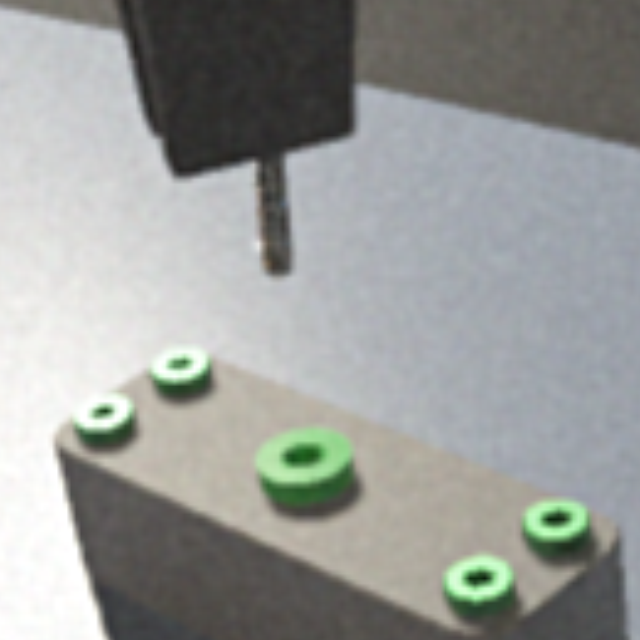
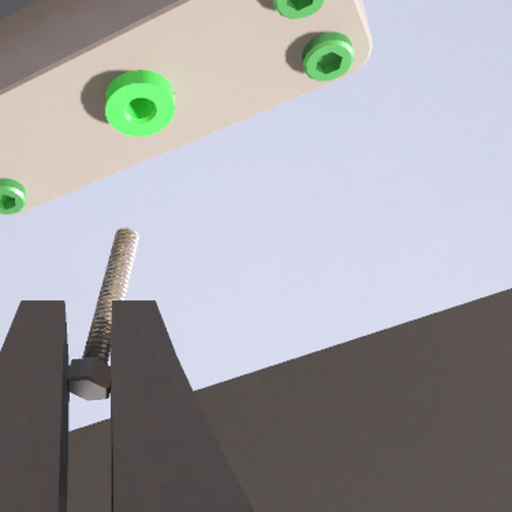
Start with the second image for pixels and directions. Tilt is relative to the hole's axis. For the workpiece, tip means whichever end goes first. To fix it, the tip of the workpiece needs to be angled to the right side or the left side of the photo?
It needs to be angled to the left side.
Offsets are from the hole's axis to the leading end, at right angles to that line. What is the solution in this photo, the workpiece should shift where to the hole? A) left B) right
B
